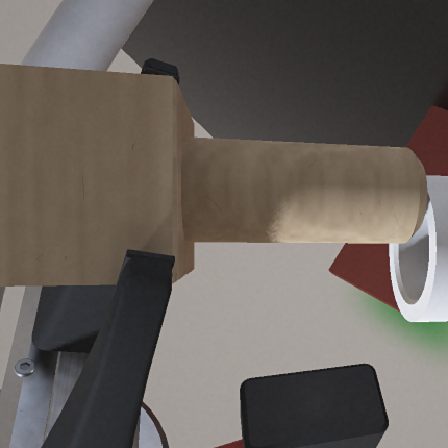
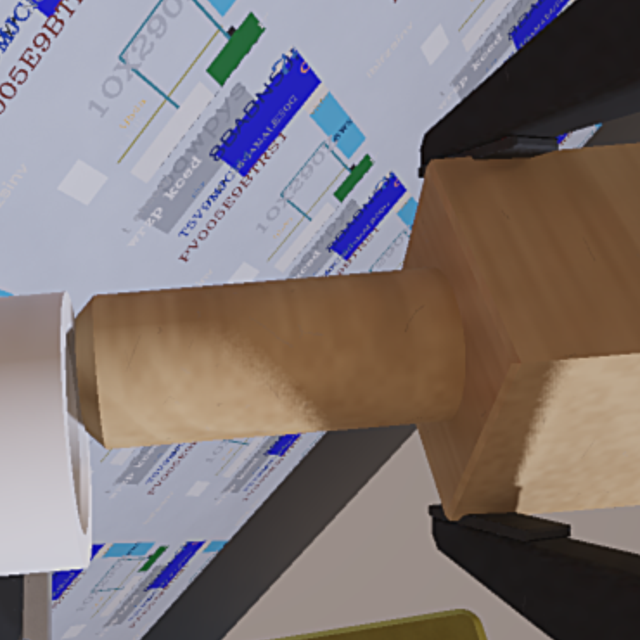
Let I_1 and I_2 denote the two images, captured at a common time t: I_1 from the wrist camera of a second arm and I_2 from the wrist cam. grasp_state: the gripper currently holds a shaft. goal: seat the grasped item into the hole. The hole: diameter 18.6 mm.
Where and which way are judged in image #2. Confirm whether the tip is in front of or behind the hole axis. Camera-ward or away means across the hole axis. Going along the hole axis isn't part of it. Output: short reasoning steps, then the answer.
Image #2: tip at (81, 373), hole at (78, 427)
Image #1: tip at (415, 196), hole at (409, 248)
Let g be the gap along the axis, d the offset away from image #2's camera, and s the offset downward in image #2
s ≈ -5.4 mm
In image #2 it looks 0.8 mm out along the axis: 1.0 g + 0.08 d = 0.8
In image #1 it looks -9.0 mm across the axis (down is positive): -0.58 d + 0.81 s = -9.0
Solving: g = 0.2 mm, d = 8.0 mm
So: Behind

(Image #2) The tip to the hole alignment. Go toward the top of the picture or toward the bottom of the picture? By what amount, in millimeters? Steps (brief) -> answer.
Tip at (81, 373), hole at (78, 427)
Gap along the axis ≈ 0.2 mm
Pushed straight in, it lands at (80, 373)
Its miss has a component of 53.6 px toward the top of the picture
Scale that way ≈ 9.99 px/mm
Offset = 53.6 / 9.99 = 5.4 mm
So: Down, 5.4 mm

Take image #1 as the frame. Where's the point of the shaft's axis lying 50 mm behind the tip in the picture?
(99, 187)

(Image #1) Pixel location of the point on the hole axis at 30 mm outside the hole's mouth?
(237, 247)

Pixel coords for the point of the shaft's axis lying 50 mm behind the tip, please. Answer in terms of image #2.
(554, 334)

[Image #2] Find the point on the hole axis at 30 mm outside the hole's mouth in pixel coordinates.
(390, 401)

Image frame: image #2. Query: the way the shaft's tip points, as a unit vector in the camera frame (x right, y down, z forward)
[-1.00, 0.08, -0.01]

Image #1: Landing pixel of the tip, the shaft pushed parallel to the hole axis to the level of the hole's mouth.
(415, 196)
